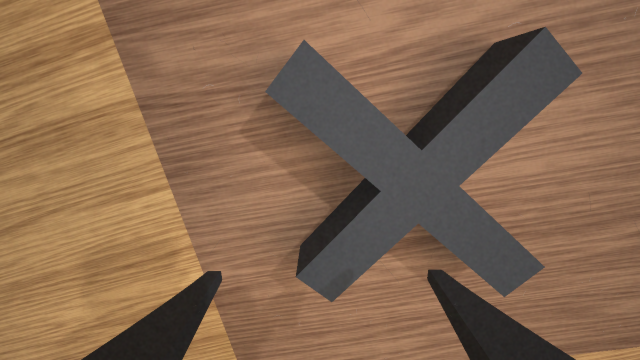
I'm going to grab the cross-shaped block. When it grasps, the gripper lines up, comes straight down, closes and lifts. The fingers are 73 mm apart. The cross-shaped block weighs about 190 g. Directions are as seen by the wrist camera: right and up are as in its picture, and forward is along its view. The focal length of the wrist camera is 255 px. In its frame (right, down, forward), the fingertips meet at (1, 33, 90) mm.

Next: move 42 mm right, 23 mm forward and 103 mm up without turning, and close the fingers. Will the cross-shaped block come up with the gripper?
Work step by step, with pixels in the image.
Open fingertips: (335, 25) and (500, 22)
Their height above the table: 10 mm
Way in: clear.
Between the pads: nothing. They close 10 mm to the side of it.
Answer: No.
